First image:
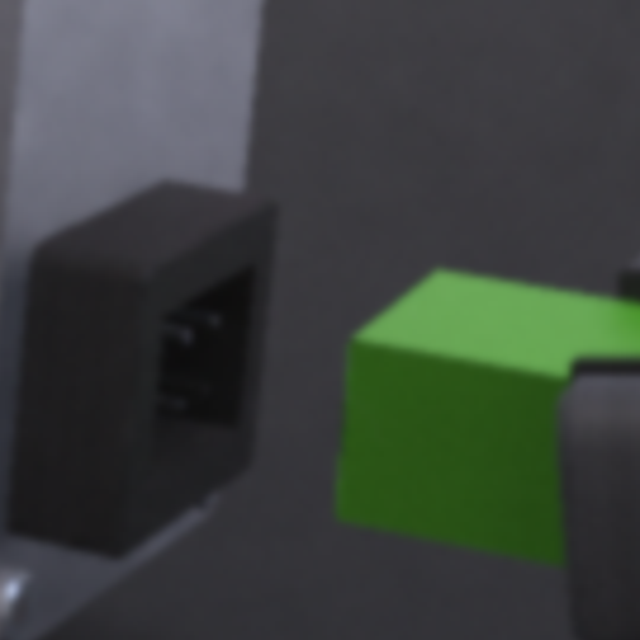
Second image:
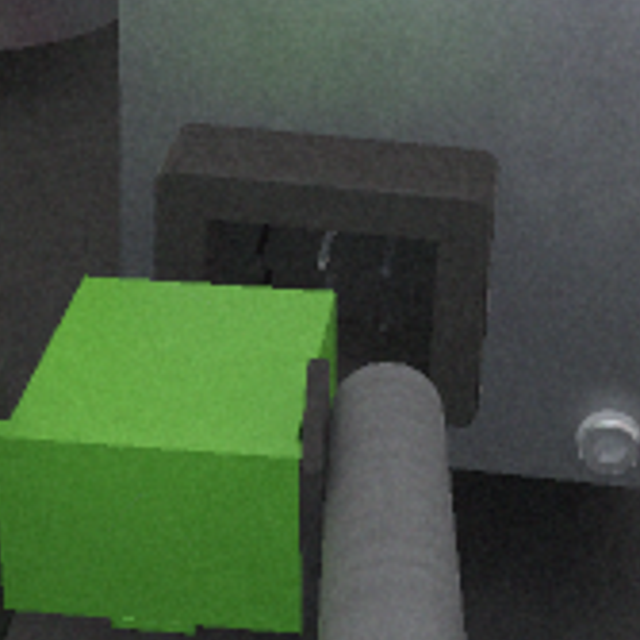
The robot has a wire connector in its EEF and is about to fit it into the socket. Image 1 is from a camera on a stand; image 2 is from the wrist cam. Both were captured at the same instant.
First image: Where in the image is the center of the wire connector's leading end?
[385, 391]
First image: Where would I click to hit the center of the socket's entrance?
[203, 374]
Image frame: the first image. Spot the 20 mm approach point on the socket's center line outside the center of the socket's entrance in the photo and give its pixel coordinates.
[445, 423]
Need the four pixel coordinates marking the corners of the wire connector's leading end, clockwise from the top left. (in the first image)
[348, 337], [434, 270], [418, 442], [333, 519]
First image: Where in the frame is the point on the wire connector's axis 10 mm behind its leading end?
[514, 416]
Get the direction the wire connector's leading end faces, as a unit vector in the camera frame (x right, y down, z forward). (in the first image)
[-0.85, -0.15, 0.50]
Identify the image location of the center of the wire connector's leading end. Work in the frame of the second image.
[211, 358]
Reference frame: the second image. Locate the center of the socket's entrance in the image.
[318, 301]
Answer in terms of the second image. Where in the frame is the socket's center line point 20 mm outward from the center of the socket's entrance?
[284, 424]
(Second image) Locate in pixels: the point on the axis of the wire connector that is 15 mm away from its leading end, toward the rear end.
[174, 462]
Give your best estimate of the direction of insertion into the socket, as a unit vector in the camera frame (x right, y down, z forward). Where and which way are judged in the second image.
[0.12, -0.37, 0.92]
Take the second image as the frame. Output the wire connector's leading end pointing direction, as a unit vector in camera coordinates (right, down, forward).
[0.11, -0.36, 0.93]
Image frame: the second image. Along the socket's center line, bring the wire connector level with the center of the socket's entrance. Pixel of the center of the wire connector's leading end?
[247, 260]
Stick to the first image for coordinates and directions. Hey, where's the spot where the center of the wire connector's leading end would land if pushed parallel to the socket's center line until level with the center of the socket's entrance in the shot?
[177, 350]
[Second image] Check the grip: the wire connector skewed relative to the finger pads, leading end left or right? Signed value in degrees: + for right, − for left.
7
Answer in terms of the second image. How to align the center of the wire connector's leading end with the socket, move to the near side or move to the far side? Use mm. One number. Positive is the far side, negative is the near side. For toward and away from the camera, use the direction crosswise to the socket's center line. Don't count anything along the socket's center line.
1.9
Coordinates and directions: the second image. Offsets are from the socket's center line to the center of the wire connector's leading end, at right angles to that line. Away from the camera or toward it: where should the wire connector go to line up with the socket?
Away from it
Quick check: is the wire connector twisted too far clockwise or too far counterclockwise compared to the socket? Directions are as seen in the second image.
counterclockwise
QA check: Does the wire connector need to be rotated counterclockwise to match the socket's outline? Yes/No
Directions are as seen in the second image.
No
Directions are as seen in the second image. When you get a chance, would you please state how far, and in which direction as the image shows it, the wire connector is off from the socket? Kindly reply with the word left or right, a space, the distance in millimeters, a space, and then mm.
left 7.4 mm
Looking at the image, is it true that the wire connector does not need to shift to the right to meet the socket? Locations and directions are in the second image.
No
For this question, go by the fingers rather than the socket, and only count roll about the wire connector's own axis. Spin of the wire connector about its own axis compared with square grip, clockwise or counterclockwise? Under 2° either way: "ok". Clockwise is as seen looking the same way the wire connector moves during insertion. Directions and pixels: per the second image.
ok
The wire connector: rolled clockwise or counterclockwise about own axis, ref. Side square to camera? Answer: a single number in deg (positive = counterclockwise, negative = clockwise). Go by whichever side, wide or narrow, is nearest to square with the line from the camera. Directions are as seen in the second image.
19
